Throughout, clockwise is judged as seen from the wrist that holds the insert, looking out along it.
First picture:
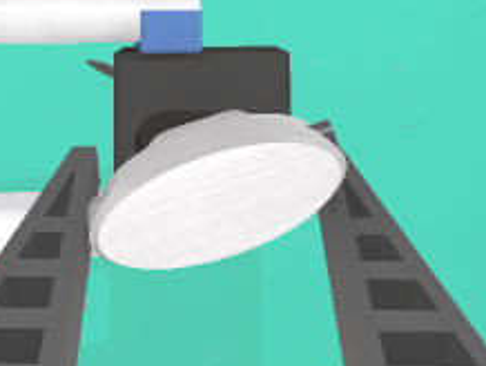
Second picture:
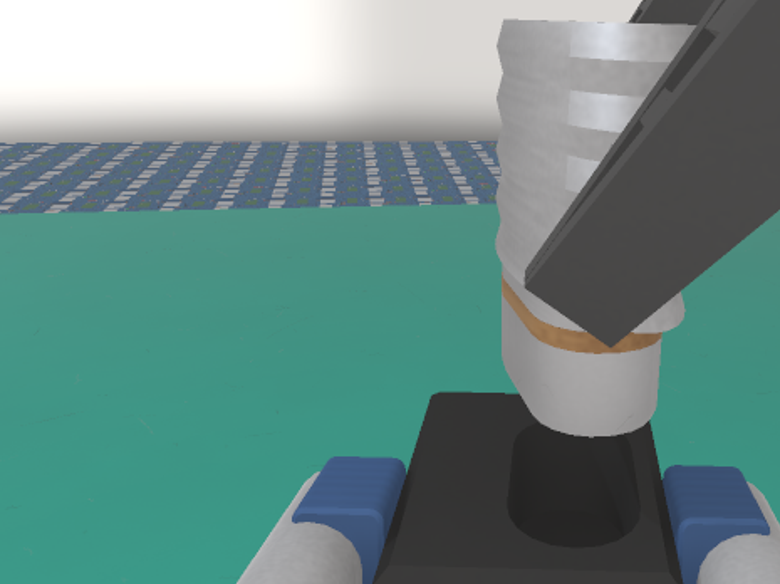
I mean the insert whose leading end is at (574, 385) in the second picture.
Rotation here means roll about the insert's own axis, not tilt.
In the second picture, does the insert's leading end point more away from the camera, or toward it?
away
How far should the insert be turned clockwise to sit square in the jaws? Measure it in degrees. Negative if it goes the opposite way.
17
